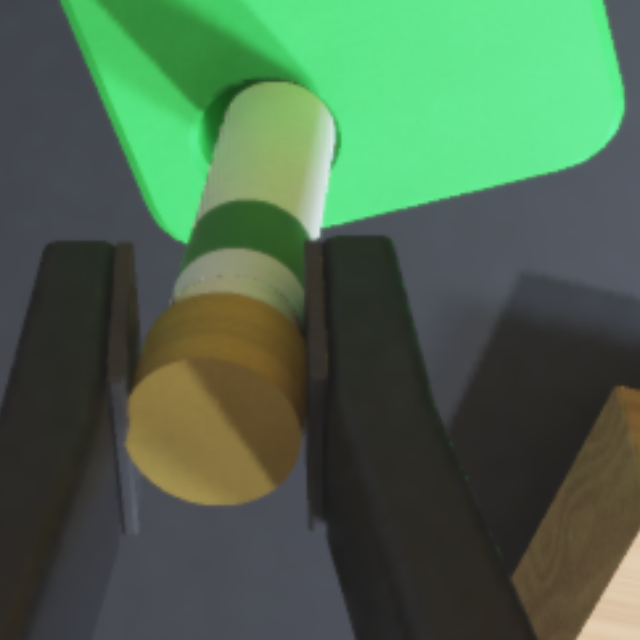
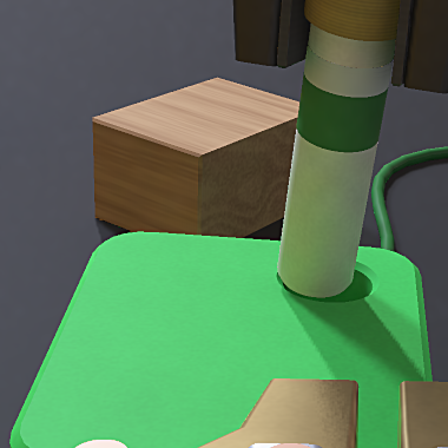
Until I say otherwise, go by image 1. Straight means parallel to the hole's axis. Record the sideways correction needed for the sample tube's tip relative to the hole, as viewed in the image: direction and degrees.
Left, 6.5°

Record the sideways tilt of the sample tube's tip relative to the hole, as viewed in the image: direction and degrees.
Right, 6.5°

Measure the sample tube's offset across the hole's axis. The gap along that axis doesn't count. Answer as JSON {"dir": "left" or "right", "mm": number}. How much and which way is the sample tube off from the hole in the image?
{"dir": "right", "mm": 1.5}

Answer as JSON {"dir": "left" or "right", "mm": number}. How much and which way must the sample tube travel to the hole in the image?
{"dir": "left", "mm": 1.5}

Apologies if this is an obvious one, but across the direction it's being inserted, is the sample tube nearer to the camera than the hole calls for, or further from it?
nearer

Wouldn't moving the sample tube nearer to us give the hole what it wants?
No

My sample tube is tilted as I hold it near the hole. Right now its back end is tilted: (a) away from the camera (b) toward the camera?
b

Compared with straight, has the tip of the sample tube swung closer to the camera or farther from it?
farther
